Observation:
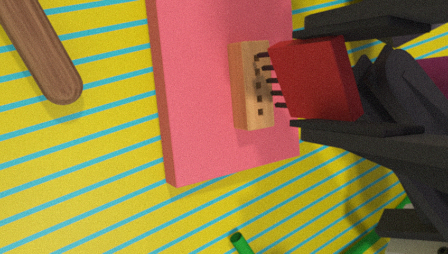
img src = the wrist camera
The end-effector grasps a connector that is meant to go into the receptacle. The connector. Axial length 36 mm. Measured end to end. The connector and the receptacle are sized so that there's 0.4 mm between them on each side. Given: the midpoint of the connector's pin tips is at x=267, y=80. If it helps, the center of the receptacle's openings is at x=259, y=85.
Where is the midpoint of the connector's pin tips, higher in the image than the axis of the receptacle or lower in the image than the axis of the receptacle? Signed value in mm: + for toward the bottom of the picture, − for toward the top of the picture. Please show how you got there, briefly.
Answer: Tip at x=267, y=80, receptacle at x=259, y=85
Gap along the axis ≈ 3.5 mm
Pushed straight in, it lands at x=261, y=80
Its miss has a component of 4.7 px toward the top of the picture
Scale that way ≈ 2.65 px/mm
Offset = 4.7 / 2.65 = 1.8 mm
Answer: -1.8
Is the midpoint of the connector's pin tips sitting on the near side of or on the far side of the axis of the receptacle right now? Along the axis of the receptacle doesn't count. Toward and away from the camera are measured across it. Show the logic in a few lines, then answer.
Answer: Tip at x=267, y=80, receptacle at x=259, y=85
Gap along the axis ≈ 3.5 mm
Pushed straight in, it lands at x=261, y=80
Its miss has a component of 2.7 px to the far side
Scale that way ≈ 2.11 px/mm
Offset = 2.7 / 2.11 = 1.3 mm
Answer: far side
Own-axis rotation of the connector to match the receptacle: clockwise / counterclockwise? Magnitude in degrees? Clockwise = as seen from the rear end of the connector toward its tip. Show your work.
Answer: Across its tip, its midline runs from x=257, y=53 to x=276, y=106
Matched to the receptacle, that would run from x=265, y=50 to x=269, y=109
So it's rolled about 20° counterclockwise
Answer: 20 deg clockwise
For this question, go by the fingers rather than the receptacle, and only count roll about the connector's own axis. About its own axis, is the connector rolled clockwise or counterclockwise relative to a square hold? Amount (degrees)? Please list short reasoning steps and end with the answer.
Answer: Across its tip, its midline runs from x=257, y=53 to x=276, y=106
Square in the fingers, that would run from x=268, y=51 to x=266, y=109
So it's rolled about 27° counterclockwise
Answer: 27 deg counterclockwise
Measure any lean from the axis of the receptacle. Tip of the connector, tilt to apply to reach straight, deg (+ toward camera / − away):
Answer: -3°
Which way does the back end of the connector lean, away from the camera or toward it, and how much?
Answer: Away from the camera, 3 degrees.
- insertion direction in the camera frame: [-0.53, -0.09, 0.84]
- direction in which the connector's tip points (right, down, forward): [-0.57, -0.08, 0.82]
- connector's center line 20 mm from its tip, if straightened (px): x=305, y=80
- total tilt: 3 deg
